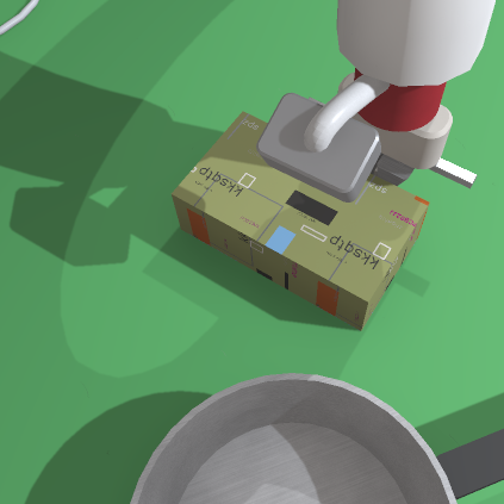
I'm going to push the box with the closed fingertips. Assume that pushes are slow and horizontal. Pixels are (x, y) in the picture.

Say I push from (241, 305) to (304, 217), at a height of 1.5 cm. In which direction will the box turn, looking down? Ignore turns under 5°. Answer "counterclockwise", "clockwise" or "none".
none

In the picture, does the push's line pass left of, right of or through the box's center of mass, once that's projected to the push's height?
Through it

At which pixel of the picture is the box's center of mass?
(299, 216)

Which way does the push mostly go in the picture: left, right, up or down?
up
